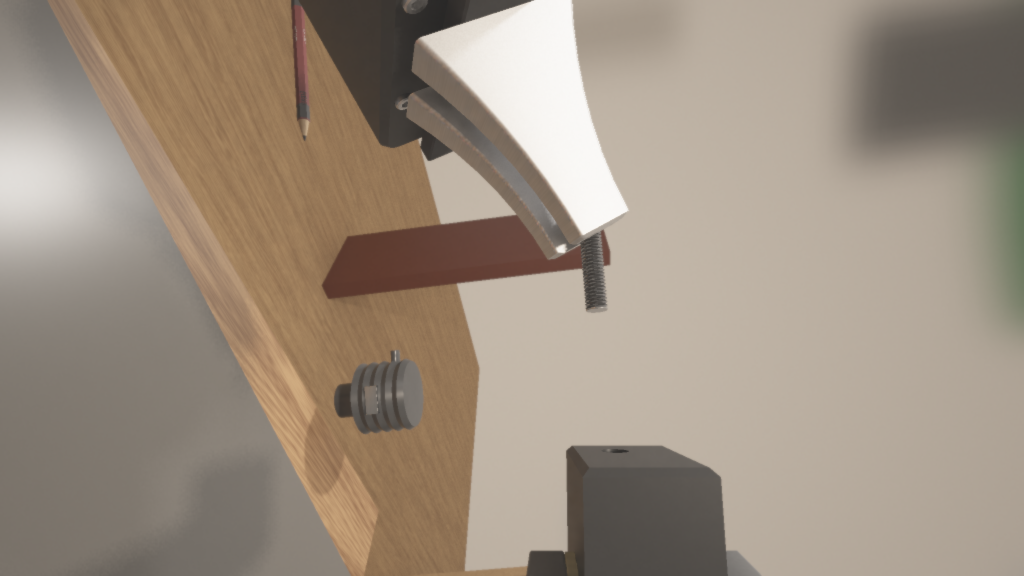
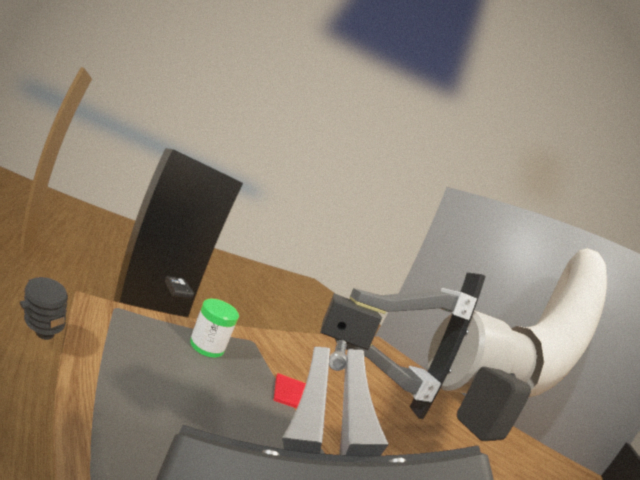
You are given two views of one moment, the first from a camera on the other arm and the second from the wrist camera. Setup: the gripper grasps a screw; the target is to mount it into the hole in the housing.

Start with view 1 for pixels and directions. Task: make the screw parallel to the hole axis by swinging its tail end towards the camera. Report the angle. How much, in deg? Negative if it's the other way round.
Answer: 4
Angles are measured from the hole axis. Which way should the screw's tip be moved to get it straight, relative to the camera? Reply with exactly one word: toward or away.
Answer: away
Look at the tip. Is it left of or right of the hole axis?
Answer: Left
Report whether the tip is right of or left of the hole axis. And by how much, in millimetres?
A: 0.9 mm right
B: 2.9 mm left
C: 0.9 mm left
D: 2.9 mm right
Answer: B
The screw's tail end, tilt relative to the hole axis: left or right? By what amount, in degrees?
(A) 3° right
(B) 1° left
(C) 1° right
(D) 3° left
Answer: D
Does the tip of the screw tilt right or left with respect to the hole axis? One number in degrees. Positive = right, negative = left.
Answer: 3
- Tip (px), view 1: x=596, y=310
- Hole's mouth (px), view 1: x=615, y=450
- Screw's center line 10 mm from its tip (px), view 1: x=593, y=266
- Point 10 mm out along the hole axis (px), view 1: x=613, y=401
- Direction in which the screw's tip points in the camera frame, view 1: [0.05, 0.97, -0.25]
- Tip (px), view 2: x=341, y=344
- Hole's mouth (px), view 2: x=341, y=326
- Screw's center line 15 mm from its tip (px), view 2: x=339, y=354
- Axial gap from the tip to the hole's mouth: 29.3 mm
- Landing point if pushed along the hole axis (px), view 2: x=340, y=330
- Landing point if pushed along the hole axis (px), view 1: x=600, y=451
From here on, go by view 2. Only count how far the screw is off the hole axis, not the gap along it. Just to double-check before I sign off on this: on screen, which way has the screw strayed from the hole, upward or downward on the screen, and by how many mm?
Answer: Downward, 2.9 mm
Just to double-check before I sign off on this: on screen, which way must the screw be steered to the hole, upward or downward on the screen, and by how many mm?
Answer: Upward, 2.9 mm
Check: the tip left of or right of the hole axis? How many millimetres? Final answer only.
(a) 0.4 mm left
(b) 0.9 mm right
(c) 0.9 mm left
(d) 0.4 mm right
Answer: c
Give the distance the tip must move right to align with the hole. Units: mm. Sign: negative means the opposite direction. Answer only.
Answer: 0.9
